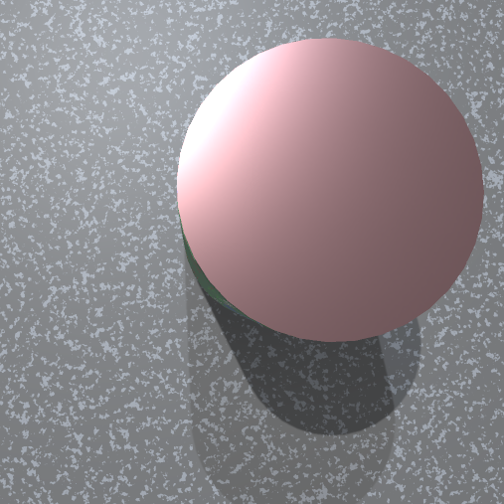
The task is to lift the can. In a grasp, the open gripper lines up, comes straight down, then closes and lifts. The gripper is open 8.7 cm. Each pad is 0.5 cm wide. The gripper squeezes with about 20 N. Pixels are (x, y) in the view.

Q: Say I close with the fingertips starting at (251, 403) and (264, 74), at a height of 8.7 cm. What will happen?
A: It's held firmly, and lifts cleanly.
